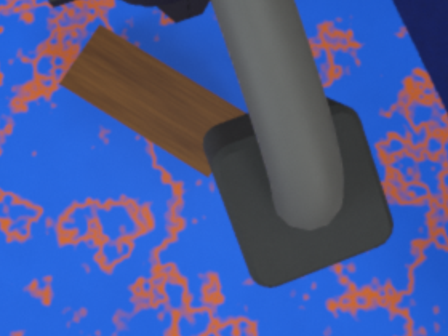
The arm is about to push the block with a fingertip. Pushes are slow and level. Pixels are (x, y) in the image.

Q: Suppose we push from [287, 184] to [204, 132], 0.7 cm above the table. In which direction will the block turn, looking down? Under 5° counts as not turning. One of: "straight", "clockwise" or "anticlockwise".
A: straight
